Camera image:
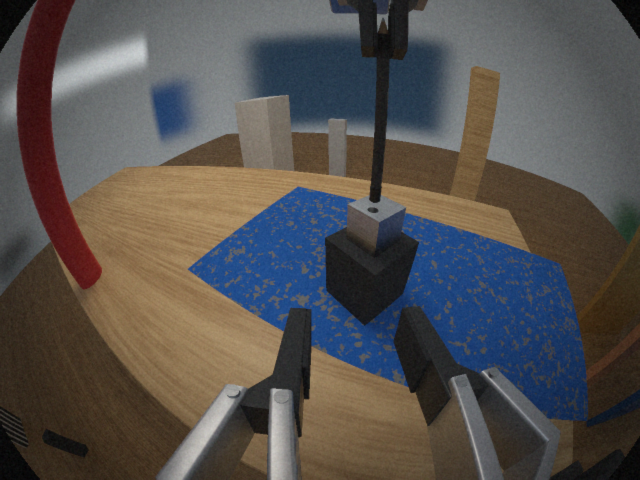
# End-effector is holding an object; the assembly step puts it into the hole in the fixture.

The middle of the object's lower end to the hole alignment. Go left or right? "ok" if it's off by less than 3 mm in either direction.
ok
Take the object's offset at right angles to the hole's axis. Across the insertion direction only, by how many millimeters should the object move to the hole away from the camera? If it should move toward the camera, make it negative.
+4.6 mm
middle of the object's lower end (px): (374, 200)
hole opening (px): (373, 209)
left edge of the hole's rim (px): (367, 209)
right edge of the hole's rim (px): (378, 210)
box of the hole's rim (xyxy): [367, 207, 378, 212]
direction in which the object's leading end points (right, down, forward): [0.02, 0.79, 0.61]
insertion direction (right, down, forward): [0.02, 0.79, 0.61]
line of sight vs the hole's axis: 60 degrees
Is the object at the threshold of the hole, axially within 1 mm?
no
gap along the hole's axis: 11.0 mm
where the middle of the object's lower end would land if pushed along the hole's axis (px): (373, 212)
